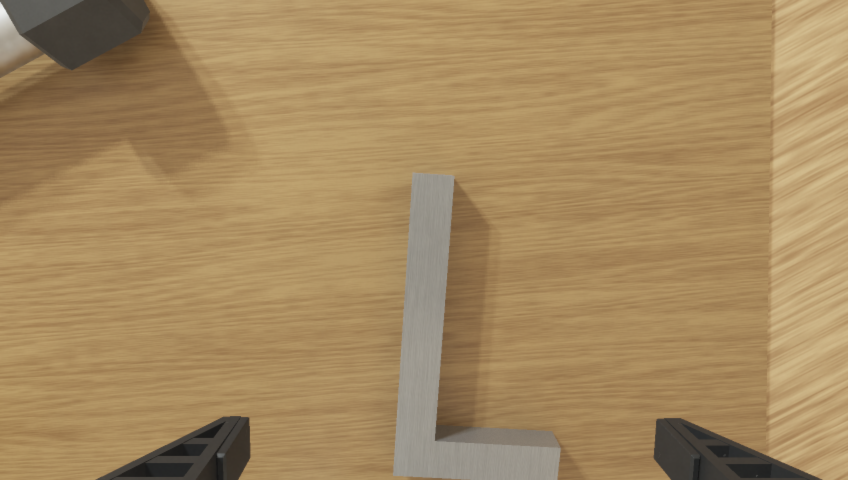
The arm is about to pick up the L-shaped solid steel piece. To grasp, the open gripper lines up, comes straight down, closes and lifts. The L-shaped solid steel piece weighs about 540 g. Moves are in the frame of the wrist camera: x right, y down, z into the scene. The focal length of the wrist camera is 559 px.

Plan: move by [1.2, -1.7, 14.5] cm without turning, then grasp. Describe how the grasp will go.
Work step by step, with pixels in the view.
Open fingertips: [368, 295] and [555, 296]
Their height above the table: 0.9 cm
Way in: clear.
The fingers overlap it by 0.8 cm from their tips.
Width at the pads: 2.2 cm
Once gripped, the pads press on it about 15° from head-on.
Weight: about 540 g
Center of mass: [443, 364], 3.6 cm horizontally from the middle of where it's gripped
That's more twist than the pads can resist.
Answer: It swings in the fingers, since they grip too far from its center of mass.

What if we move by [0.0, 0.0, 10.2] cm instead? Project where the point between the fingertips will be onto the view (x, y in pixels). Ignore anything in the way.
[440, 349]

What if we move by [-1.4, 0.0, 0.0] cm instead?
[392, 437]
